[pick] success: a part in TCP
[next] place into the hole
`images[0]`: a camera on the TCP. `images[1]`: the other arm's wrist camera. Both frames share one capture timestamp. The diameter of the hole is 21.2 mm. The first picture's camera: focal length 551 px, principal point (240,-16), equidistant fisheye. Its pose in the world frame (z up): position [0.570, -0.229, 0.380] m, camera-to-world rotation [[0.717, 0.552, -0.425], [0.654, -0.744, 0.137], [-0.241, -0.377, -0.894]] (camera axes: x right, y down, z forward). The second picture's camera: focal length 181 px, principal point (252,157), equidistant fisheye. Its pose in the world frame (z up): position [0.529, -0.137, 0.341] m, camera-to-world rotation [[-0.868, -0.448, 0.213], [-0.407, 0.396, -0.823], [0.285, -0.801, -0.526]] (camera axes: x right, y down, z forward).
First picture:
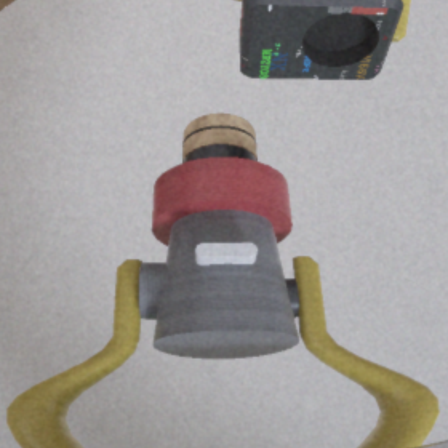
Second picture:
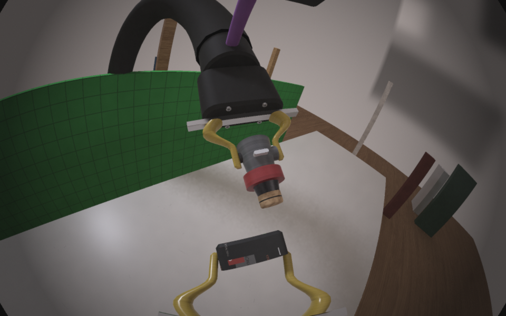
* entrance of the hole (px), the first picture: (340,41)
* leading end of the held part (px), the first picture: (219,133)
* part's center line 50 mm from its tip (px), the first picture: (225,323)
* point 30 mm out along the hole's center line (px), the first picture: (358,135)
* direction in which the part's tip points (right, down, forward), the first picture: [-0.05, -0.65, 0.76]
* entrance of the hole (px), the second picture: (239,239)
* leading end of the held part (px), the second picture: (272,205)
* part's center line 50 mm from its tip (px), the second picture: (254,149)
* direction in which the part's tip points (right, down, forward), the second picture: [0.27, 0.88, -0.39]
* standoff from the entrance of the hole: 20.0 mm
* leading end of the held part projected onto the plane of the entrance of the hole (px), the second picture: (279,229)
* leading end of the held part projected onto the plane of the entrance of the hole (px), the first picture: (219,73)
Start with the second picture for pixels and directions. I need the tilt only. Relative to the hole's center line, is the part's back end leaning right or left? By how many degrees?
left, 1°
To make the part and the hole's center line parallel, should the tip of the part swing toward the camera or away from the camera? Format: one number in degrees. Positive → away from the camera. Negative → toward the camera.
-1
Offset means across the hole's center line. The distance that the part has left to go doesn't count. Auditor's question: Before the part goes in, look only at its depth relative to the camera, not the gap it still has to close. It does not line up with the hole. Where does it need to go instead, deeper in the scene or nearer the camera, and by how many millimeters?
Nearer the camera, 19.4 mm
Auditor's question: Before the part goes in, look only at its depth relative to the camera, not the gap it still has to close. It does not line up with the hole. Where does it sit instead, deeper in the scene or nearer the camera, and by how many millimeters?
Deeper in the scene, 19.4 mm
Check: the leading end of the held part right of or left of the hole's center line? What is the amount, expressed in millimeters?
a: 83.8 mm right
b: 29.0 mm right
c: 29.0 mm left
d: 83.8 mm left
b
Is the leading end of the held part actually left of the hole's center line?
no
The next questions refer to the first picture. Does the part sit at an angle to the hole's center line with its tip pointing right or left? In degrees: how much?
left, 2°
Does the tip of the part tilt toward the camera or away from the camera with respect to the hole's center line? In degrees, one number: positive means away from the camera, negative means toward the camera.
0
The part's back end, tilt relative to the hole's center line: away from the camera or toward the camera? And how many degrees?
0°
